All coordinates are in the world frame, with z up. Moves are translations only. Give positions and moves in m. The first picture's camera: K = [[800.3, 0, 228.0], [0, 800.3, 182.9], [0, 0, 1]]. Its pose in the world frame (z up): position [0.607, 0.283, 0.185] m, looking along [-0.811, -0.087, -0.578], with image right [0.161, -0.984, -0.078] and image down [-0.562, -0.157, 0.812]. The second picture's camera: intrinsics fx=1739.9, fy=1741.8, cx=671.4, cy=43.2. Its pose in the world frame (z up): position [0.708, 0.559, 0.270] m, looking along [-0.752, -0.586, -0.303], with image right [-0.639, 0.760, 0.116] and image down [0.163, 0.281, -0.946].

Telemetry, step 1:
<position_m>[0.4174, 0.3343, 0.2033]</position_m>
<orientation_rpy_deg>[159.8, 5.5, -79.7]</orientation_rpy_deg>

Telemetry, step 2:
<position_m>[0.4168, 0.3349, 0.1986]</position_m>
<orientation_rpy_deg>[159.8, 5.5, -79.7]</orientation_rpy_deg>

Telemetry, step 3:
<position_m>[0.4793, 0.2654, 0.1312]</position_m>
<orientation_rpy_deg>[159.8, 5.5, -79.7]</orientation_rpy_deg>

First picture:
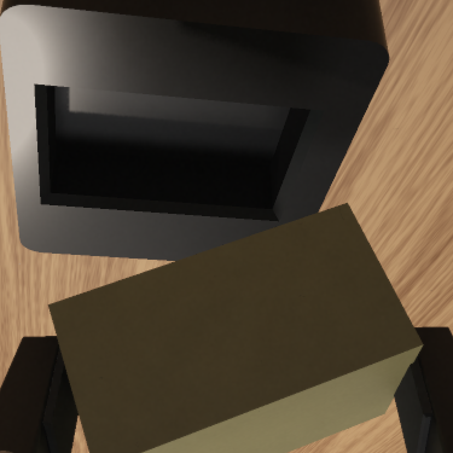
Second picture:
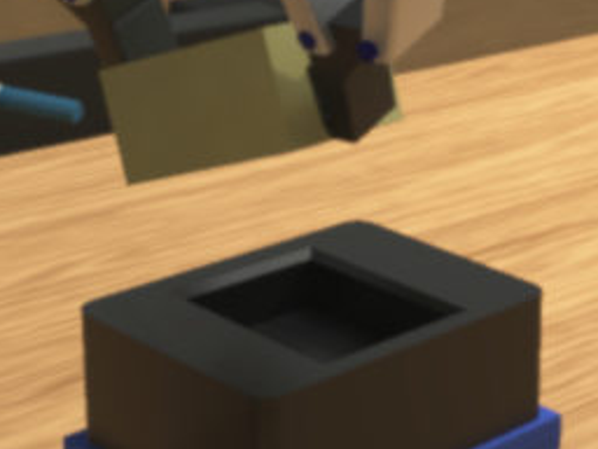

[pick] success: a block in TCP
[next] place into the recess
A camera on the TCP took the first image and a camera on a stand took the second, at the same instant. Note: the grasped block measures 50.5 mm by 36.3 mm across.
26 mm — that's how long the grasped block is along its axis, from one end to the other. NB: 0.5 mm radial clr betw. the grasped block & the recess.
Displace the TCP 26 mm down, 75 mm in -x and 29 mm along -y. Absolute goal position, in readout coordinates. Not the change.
[0.4043, 0.2364, 0.1052]
